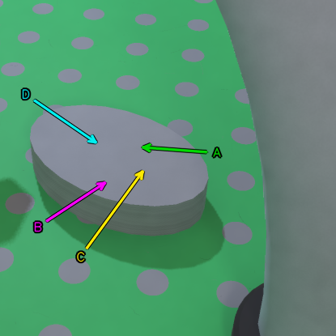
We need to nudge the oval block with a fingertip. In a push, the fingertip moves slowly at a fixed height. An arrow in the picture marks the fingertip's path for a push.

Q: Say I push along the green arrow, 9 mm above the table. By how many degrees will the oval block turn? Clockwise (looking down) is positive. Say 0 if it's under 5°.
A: -12
